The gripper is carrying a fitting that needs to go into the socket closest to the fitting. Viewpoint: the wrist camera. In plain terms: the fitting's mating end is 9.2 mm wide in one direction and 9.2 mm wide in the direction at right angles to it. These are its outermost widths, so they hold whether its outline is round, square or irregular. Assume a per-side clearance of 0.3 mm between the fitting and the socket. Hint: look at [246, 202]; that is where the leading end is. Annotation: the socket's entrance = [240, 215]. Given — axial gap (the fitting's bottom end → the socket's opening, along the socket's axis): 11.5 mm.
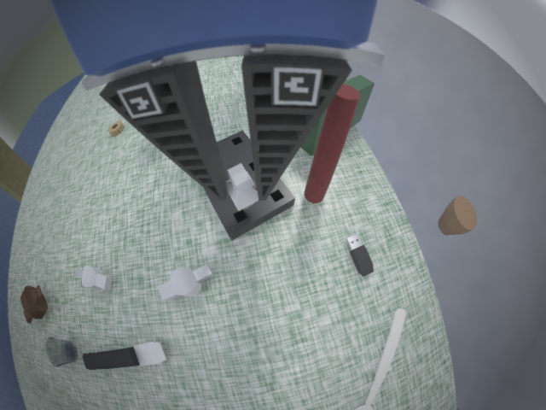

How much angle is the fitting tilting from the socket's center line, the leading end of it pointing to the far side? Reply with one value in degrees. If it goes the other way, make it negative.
6.6
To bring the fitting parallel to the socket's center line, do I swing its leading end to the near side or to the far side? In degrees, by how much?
Near side, 6.6 degrees
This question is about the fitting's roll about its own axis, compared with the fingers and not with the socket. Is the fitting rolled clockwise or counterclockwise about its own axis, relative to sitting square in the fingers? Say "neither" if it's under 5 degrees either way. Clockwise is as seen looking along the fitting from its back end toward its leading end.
Counterclockwise
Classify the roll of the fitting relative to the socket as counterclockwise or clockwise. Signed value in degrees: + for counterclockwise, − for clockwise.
-1.6
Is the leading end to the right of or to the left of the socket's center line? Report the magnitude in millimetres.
Right, 8 mm
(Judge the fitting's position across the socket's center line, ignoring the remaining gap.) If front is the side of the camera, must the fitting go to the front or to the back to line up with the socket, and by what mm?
To the front, 4 mm.
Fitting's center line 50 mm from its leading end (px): [238, 174]
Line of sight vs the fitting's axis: 21.1 degrees
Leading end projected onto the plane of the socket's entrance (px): [247, 208]
